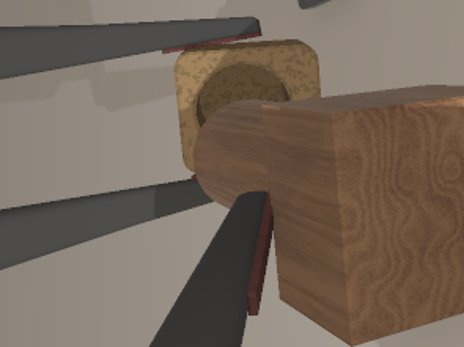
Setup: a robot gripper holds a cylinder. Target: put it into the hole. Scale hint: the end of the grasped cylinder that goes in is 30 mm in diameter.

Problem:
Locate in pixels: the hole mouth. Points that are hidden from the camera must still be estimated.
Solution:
[244, 110]

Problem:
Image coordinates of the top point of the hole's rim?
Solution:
[242, 64]

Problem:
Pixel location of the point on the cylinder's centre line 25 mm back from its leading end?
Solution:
[284, 165]

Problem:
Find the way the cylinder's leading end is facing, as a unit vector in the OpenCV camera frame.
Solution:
[-0.53, -0.05, 0.85]

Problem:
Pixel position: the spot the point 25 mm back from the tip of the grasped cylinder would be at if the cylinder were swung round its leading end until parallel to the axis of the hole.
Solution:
[251, 175]

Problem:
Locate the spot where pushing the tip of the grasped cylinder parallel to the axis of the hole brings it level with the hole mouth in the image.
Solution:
[243, 116]

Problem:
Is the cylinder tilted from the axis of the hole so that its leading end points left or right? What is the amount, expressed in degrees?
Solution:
18 degrees left

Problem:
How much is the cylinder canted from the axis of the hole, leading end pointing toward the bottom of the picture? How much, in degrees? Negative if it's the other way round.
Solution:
+4

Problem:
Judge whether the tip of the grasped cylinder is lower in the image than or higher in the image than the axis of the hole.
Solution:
lower

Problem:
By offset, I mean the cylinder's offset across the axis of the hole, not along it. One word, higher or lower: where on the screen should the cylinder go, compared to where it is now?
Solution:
higher
